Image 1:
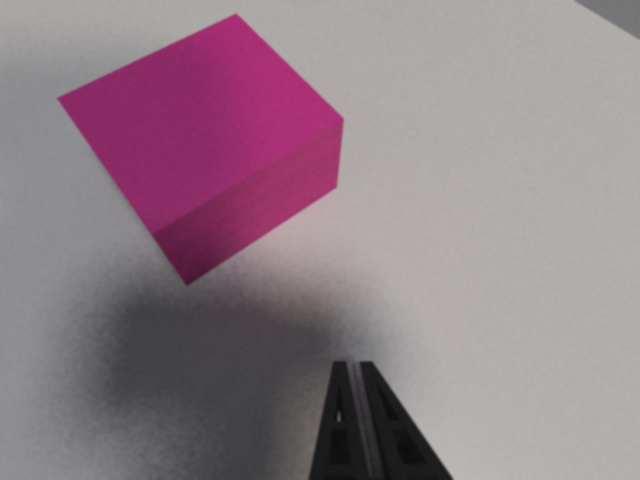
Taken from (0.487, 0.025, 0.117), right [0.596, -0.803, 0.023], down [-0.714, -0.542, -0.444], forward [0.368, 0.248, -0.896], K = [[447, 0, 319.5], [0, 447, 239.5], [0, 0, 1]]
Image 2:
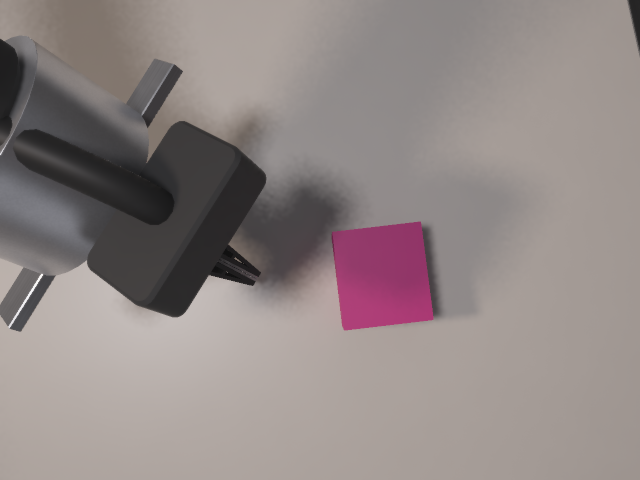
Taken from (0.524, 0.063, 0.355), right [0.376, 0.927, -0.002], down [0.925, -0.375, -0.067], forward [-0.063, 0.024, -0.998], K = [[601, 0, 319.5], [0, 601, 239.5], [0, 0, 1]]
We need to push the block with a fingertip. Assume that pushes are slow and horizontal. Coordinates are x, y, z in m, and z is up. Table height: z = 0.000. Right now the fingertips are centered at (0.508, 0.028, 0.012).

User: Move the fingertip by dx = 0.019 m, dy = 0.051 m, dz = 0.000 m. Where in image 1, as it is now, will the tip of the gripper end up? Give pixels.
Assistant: (241, 197)

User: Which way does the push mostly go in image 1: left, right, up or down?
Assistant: up

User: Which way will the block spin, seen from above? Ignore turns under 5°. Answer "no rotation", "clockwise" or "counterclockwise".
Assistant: no rotation
